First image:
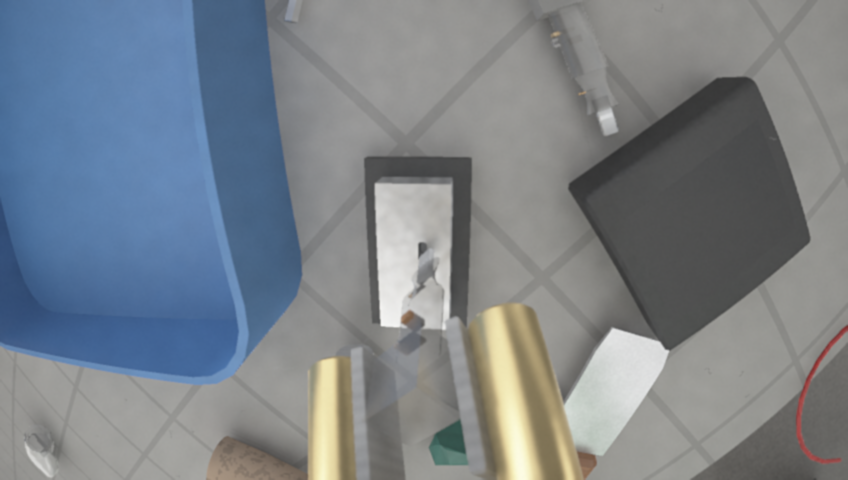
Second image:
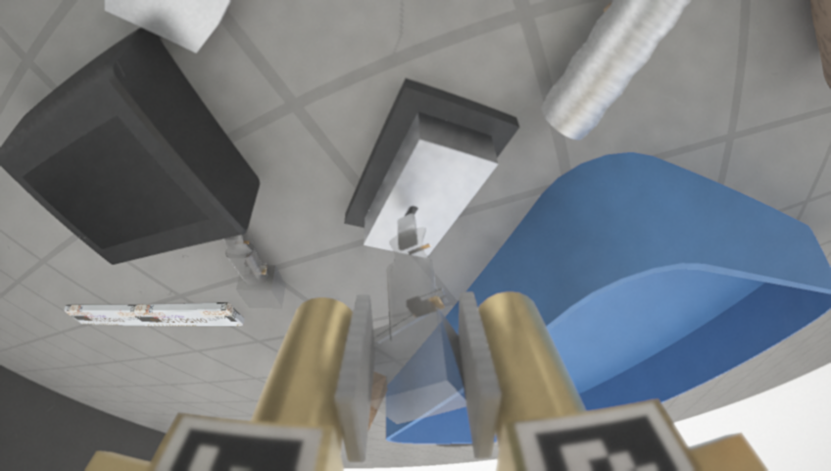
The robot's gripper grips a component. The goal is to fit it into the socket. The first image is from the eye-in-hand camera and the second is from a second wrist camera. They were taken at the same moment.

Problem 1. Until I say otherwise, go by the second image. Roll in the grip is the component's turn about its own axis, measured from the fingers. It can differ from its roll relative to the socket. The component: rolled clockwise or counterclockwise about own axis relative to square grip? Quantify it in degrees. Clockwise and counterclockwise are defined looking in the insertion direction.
Counterclockwise, 24.6°
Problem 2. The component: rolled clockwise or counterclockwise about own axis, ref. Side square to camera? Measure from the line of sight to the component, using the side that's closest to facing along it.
Counterclockwise
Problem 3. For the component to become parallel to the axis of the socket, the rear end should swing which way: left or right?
Left
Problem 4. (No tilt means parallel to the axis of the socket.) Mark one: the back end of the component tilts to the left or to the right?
right
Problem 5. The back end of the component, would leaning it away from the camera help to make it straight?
Yes
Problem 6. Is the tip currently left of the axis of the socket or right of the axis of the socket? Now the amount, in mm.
Left, 1.1 mm
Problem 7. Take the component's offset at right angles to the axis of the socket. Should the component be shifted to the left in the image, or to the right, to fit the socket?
It should be shifted to the right.
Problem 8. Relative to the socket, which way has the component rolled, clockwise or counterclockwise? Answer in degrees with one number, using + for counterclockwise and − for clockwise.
-42.8
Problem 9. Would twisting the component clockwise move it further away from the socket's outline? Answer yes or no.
Yes
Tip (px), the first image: [426, 254]
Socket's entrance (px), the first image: [422, 251]
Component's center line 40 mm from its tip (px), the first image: [415, 392]
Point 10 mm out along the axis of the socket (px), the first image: [417, 267]
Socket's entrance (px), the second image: [411, 212]
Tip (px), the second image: [406, 218]
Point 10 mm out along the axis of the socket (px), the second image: [411, 248]
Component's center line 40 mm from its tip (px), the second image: [417, 374]
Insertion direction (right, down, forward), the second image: [-0.03, -0.81, 0.59]
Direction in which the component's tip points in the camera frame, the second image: [-0.06, -0.65, 0.76]
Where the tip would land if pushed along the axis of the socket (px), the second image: [406, 211]
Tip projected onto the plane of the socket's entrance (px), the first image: [427, 251]
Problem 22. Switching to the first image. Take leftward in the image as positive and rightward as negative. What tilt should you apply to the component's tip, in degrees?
-6.4°
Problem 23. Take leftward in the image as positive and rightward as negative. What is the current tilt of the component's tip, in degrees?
6.4°
